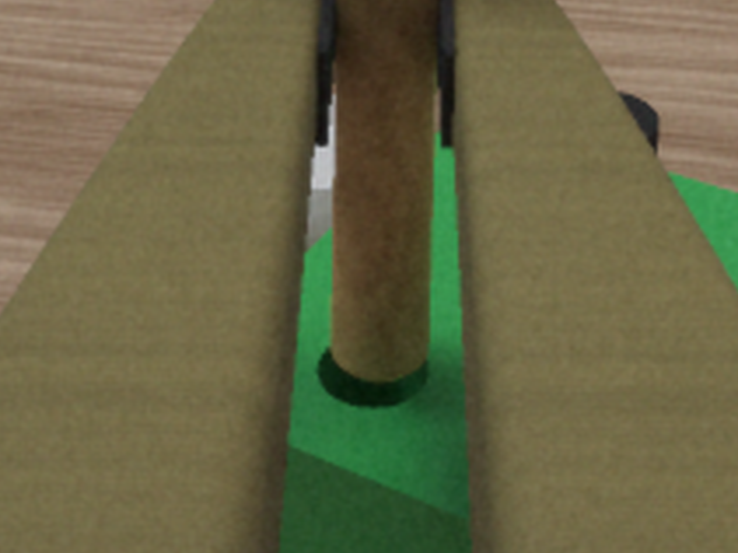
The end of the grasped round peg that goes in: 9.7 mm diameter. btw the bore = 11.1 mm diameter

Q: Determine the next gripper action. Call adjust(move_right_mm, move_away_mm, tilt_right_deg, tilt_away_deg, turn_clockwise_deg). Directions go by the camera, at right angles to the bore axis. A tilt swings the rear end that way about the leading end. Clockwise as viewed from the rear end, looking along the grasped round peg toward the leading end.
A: adjust(-0.6, 0.4, 0, 0, 0)
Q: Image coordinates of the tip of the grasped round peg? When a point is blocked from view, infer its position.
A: (379,357)
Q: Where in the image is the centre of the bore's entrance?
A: (373,368)
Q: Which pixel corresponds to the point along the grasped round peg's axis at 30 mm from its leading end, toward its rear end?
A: (385,79)
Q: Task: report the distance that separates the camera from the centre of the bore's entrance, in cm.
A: 18.2 cm
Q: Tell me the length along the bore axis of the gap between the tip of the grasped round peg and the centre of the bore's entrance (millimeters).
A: 2 mm
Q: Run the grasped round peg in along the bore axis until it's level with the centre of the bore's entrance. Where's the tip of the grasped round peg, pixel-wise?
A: (379,371)
